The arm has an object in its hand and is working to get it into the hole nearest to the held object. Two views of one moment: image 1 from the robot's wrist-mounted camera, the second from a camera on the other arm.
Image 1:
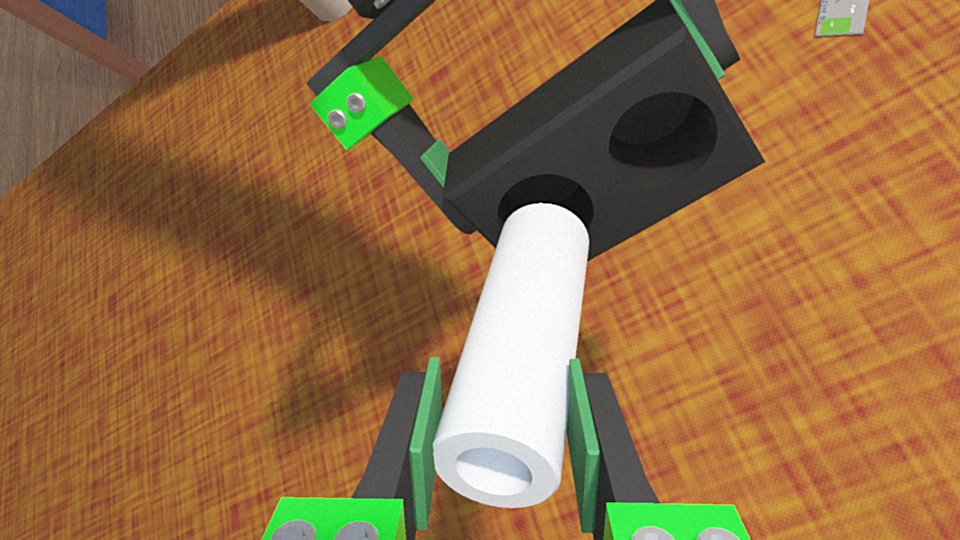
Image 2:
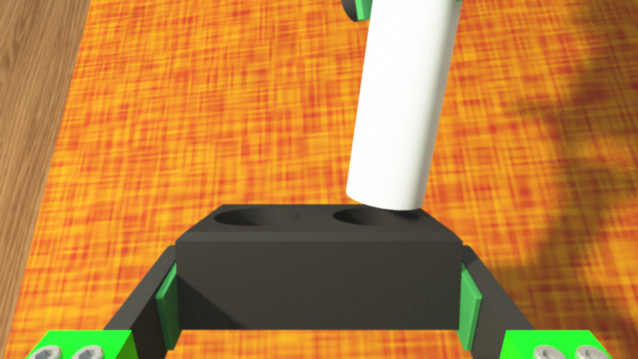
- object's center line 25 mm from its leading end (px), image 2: (396, 121)
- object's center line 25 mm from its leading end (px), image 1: (532, 296)
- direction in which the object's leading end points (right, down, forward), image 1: [0.21, -0.61, 0.77]
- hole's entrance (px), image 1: (545, 215)
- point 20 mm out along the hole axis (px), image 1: (548, 259)
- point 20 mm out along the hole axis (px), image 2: (376, 153)
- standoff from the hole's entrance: 5.6 mm
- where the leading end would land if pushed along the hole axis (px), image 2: (383, 213)
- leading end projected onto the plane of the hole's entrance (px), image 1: (543, 229)
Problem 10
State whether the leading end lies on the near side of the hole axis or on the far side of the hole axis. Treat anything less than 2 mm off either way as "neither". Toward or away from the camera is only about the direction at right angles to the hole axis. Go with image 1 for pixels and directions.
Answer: far side
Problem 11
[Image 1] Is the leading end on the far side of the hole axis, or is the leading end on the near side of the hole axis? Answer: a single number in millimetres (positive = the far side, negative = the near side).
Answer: 5.1
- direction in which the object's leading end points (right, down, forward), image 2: [-0.12, 0.96, 0.25]
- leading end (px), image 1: (544, 241)
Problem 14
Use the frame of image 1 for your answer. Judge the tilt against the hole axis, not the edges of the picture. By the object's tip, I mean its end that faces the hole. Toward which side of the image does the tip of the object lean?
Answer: Right
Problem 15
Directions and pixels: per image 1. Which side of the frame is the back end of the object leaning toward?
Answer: Left
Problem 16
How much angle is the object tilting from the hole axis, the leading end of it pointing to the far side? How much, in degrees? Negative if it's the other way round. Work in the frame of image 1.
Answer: 3
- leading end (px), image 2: (384, 196)
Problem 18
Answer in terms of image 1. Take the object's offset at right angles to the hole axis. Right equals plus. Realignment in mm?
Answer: 0.8 mm
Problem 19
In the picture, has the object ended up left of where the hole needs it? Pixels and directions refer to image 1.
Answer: Yes
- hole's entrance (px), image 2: (375, 215)
